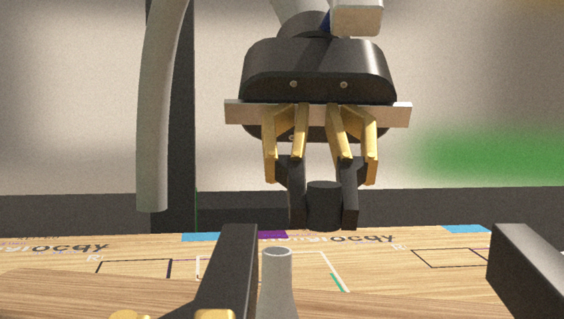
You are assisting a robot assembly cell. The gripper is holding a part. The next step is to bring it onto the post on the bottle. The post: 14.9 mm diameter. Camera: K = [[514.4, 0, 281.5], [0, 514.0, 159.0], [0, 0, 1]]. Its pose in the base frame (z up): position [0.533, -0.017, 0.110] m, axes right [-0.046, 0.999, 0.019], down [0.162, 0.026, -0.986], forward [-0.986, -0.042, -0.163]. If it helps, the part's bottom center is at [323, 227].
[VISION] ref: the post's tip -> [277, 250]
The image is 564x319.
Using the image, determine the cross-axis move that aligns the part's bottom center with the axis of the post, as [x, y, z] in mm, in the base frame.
[37.7, -23.3, 0.0]
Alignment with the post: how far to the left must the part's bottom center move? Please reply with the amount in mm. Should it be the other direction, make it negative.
23.3
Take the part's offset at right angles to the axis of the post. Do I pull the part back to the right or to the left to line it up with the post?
left
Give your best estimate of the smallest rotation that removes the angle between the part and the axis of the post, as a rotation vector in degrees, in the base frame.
[0, 0, 0]
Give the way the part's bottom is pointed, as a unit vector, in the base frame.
[0.00, 0.00, -1.00]
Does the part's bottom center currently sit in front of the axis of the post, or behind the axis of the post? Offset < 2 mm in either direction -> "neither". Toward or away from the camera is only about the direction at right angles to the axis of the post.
behind
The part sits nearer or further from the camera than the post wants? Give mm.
Further, 37.7 mm.
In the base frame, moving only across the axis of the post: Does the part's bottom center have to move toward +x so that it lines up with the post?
yes
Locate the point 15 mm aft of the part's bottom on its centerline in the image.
[323, 200]
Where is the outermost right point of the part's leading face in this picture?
[340, 227]
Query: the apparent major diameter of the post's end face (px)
31 px
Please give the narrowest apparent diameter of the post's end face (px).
10 px
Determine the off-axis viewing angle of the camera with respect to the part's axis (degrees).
73°
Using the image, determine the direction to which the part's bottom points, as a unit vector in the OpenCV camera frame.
[-0.02, 0.99, 0.17]
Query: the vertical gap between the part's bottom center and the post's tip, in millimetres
1.1 mm
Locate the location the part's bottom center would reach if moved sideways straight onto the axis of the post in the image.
[277, 248]
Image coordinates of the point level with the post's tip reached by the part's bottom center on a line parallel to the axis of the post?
[322, 229]
